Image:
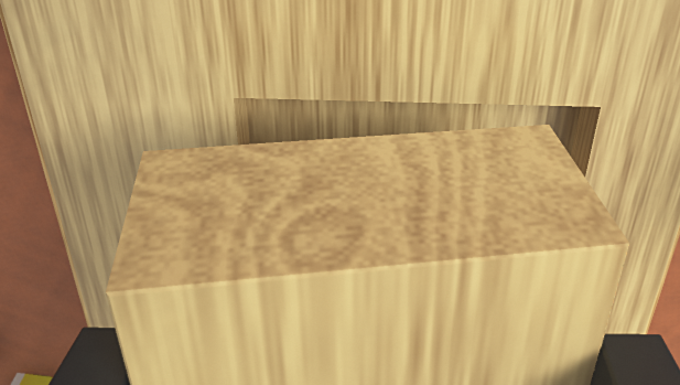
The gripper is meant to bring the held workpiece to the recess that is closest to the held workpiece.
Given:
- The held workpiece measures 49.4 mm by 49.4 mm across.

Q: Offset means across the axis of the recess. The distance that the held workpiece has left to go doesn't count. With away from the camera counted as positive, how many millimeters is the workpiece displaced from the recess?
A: -3.6 mm
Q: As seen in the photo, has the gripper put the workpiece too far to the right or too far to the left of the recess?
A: It has put it too far to the left.
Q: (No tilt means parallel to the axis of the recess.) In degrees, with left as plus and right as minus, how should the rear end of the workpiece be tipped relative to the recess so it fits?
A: +9°
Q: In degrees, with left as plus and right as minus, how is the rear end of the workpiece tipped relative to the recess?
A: -9°
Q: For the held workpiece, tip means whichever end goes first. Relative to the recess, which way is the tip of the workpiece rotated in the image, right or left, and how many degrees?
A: Left, 9 degrees
